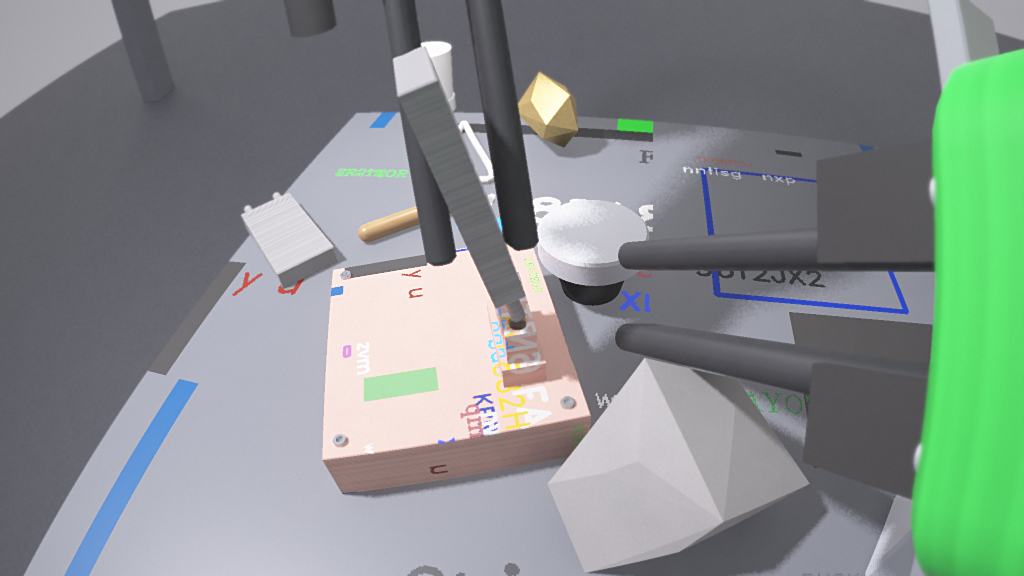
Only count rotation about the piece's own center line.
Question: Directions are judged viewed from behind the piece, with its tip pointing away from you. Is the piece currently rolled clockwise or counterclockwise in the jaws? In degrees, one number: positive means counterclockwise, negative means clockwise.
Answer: -0.3
